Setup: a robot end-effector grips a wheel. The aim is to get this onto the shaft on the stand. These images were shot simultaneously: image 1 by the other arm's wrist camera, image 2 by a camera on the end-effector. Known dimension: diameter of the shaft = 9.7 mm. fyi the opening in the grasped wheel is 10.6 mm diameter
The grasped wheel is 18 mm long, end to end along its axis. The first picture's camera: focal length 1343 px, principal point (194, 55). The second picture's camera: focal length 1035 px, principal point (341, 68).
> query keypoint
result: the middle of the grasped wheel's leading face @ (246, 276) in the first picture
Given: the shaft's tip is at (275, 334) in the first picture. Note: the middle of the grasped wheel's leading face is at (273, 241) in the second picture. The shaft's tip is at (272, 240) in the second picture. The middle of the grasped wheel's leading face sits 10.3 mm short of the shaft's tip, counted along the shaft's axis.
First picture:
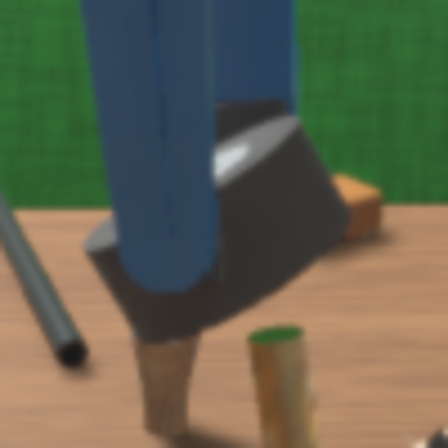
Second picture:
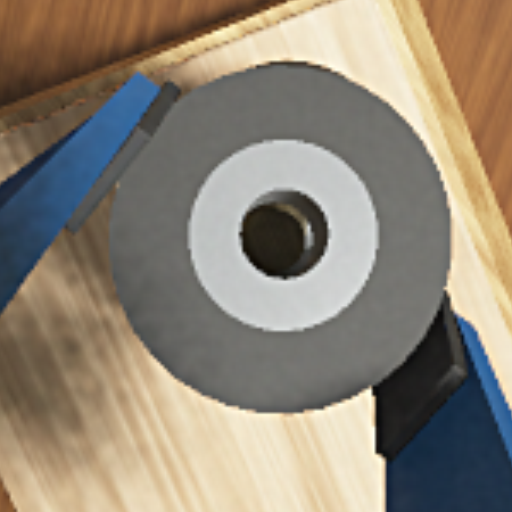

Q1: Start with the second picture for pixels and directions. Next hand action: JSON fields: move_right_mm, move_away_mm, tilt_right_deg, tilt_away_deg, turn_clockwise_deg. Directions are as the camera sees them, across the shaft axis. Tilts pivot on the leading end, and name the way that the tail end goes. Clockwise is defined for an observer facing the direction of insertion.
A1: {"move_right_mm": -0.3, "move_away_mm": 3.3, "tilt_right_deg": -3, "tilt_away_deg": 22, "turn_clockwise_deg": 0}
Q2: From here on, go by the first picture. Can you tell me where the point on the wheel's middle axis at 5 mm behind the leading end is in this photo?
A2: (231, 250)
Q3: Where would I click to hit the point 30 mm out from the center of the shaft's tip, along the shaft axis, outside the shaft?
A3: (248, 155)
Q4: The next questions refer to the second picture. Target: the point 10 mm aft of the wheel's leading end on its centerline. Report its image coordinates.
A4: (279, 237)
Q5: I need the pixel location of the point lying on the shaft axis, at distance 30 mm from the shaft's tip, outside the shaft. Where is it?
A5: (253, 318)
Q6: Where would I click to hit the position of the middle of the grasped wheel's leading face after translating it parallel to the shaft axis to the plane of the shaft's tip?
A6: (278, 219)
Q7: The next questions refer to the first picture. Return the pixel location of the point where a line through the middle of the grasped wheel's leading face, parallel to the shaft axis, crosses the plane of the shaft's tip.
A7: (255, 337)
